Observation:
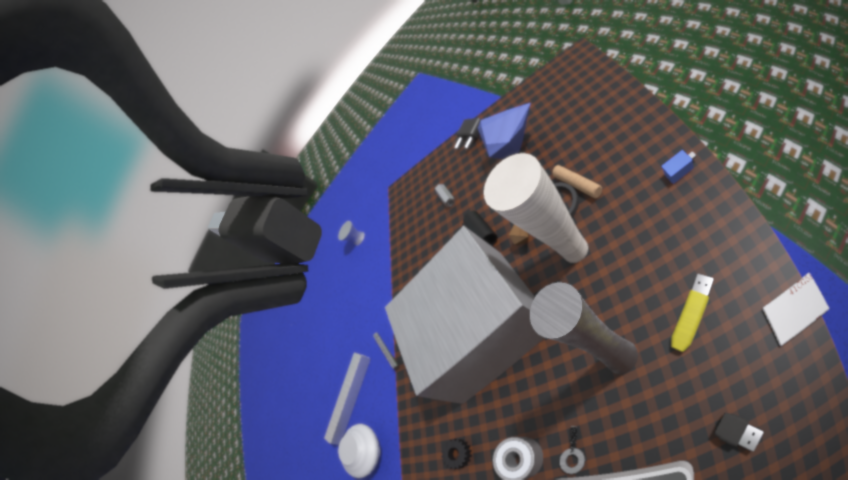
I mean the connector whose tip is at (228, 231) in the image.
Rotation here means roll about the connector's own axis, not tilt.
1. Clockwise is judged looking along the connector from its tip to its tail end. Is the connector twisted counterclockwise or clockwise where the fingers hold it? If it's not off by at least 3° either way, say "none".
Counterclockwise
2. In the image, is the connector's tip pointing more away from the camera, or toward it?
Away
